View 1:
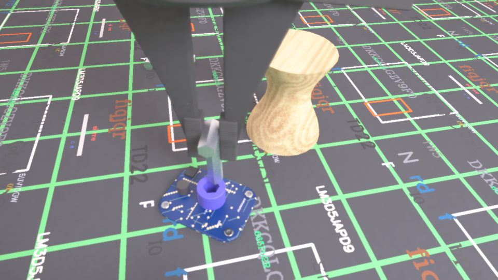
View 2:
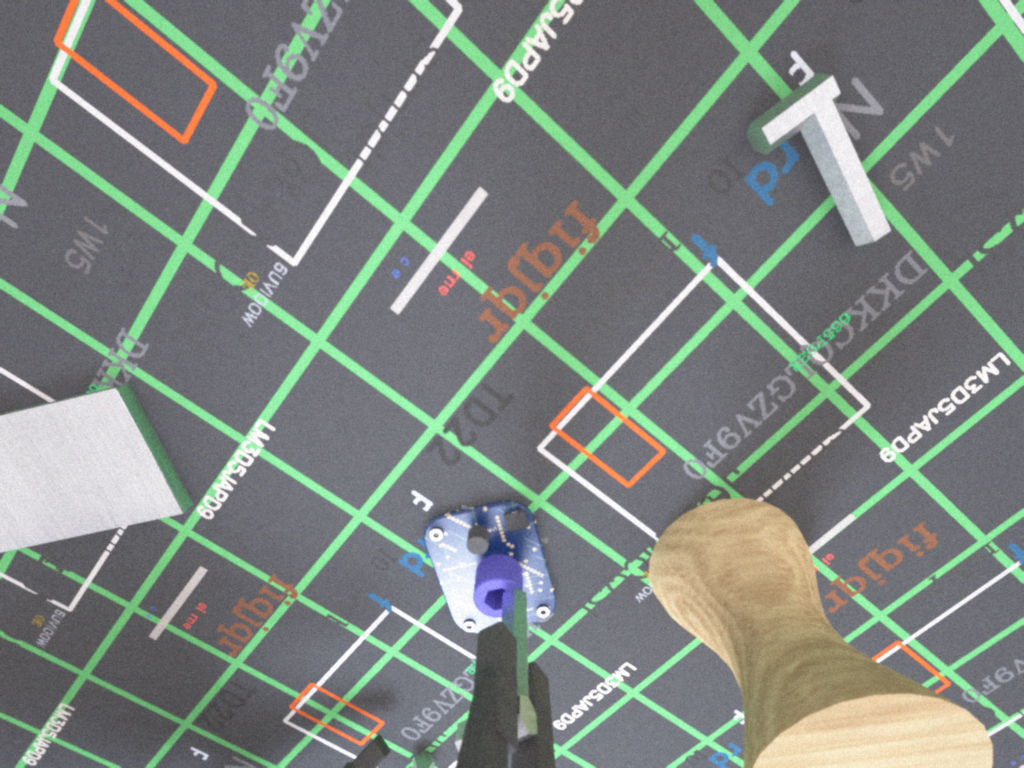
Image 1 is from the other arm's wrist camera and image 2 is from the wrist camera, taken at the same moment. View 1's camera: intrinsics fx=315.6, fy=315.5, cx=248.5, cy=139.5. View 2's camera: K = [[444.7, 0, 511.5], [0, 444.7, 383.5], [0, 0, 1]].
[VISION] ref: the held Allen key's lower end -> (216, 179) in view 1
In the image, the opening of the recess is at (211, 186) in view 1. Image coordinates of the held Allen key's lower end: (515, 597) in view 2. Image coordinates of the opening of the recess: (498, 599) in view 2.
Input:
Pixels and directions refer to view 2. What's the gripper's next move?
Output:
Roll the held Allen key 18 degrees clockwise, as seen from its back end. Move the held Allen key 5.2 mm left and 1.2 mm to the far side. Then slide it straight in.
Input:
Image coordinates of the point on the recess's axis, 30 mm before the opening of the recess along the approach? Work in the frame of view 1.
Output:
(208, 149)
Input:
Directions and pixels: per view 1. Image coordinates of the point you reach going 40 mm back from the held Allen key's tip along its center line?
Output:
(211, 127)
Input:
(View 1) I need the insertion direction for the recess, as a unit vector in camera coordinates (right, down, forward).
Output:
[-0.05, 0.69, 0.72]
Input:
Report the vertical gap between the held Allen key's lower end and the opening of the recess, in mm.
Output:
0.3 mm
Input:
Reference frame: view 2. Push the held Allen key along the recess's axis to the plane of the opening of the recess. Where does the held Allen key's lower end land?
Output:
(515, 596)
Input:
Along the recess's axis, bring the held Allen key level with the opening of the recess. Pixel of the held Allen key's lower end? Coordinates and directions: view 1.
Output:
(216, 179)
